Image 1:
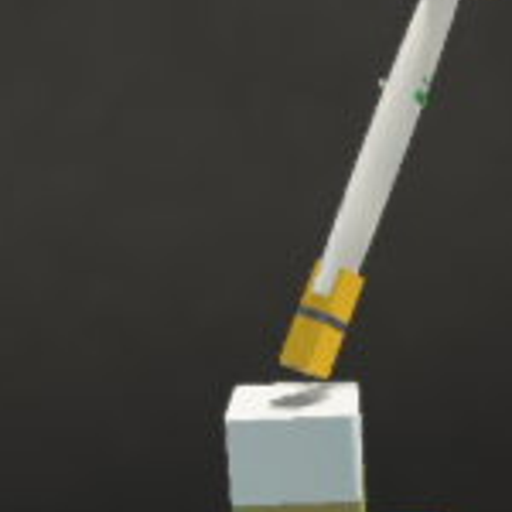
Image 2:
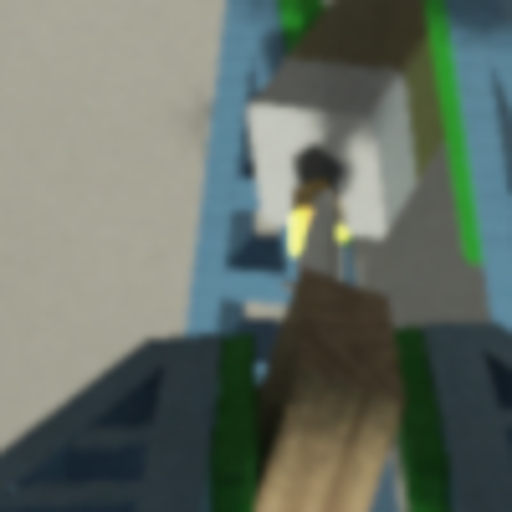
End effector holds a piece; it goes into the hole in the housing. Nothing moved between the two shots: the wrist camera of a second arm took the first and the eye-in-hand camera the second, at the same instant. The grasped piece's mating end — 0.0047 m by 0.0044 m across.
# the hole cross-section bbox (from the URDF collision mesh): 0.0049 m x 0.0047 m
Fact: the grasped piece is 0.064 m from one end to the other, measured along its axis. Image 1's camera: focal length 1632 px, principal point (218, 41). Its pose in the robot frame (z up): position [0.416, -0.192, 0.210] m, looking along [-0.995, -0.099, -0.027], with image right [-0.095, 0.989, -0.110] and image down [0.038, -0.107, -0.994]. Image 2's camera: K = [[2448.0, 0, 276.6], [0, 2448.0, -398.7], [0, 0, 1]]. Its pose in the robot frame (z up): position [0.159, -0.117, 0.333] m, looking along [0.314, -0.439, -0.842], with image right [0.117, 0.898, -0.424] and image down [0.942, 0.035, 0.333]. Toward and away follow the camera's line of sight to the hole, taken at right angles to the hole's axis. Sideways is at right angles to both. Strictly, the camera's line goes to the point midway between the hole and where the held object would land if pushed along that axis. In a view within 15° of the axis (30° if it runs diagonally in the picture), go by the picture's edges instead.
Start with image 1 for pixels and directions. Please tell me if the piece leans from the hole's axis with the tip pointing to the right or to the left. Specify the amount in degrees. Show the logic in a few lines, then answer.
Tip at (301, 369)
30 mm back along its center line: (414, 69)
If it were straight, that would be at (278, 36)
The difference has a component of 137.4 px to the right
At about 10.92 px/mm, that's 137.4 / 10.92 = 12.6 mm
Its back end leans asin(12.6 / 30) = 25° that way, so its tip points to the left
=> left, 25°
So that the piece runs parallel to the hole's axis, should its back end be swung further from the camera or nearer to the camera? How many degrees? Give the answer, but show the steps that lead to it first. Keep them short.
If it were straight, the piece would be seen about 77° from end-on
It's seen about 96° from end-on
Its back end leans 96 - 77 = 19° further from the camera, so its tip points nearer to the camera
=> nearer, 19°
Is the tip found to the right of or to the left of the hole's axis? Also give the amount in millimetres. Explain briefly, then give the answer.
Tip at (301, 369), hole at (293, 400)
Gap along the axis ≈ 3.1 mm
Pushed straight in, it lands at (303, 403)
Its miss has a component of 9.8 px to the right
Scale that way ≈ 11.09 px/mm
Offset = 9.8 / 11.09 = 0.9 mm
=> right, 0.9 mm
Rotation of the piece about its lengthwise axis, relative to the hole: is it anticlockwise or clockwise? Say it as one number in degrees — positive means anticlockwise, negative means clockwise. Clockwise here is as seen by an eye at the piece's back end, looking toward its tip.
-22
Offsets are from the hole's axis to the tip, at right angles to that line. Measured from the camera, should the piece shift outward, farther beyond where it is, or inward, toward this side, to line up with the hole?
Outward
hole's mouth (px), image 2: (316, 170)
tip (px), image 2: (315, 205)
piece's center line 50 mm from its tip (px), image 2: (324, 390)
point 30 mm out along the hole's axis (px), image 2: (165, 388)
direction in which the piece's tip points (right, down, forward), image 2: [0.00, 0.01, 1.00]
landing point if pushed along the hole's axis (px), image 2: (328, 185)
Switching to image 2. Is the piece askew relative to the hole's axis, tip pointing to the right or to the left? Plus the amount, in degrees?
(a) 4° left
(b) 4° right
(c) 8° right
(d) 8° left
d
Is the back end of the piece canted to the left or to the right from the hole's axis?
right
